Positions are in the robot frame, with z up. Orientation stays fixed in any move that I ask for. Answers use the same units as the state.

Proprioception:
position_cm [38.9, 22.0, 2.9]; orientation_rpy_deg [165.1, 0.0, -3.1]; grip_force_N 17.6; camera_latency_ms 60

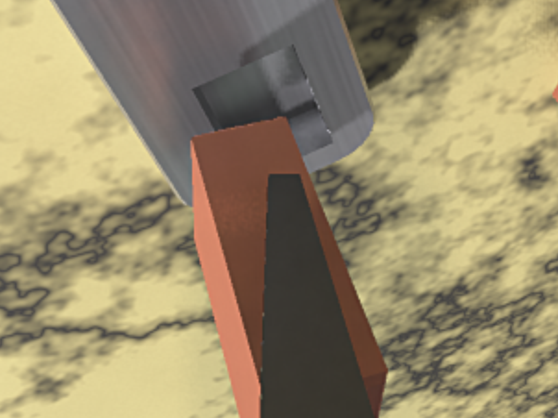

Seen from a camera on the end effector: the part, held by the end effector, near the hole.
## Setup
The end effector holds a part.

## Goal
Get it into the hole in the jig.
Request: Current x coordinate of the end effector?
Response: 38.9
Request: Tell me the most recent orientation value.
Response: [165.1, 0.0, -3.1]
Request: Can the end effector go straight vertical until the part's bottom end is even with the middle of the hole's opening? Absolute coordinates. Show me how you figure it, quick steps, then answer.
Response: Now at [38.9, 22.0, 2.9]
Move by [0.0, 0.0, -0.7]
x: 38.9 + 0.0 = 38.9
y: 22.0 + 0.0 = 22.0
z: 2.9 - 0.7 = 2.2
Answer: [38.9, 22.0, 2.2]
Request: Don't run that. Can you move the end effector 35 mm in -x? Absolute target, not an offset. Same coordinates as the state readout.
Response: [35.4, 22.0, 2.9]
